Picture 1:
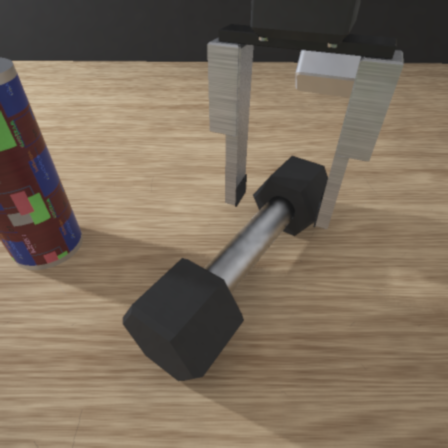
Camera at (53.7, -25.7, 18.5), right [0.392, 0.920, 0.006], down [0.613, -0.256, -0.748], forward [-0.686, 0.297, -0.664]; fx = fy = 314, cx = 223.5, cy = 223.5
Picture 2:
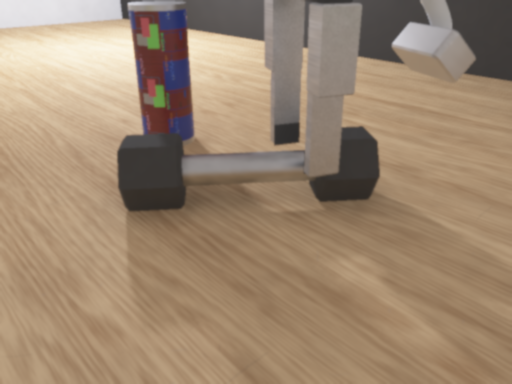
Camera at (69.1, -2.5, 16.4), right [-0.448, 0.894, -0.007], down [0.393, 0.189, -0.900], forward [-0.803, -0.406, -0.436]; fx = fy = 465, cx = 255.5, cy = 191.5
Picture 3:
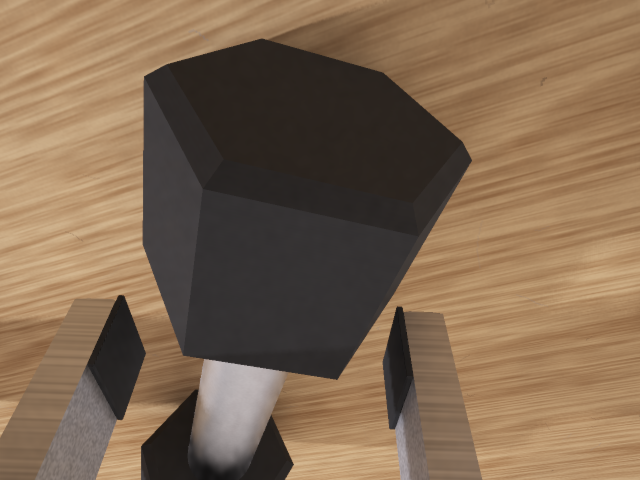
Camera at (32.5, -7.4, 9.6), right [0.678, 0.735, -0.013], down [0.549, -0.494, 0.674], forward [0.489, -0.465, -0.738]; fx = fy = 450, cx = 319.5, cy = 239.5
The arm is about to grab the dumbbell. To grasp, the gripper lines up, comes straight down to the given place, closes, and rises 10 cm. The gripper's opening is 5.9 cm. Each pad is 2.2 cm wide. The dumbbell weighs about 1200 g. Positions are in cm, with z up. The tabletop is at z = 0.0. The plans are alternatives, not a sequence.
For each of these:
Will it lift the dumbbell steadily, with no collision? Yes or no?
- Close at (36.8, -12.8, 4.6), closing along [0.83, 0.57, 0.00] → No
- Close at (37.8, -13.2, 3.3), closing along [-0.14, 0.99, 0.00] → No
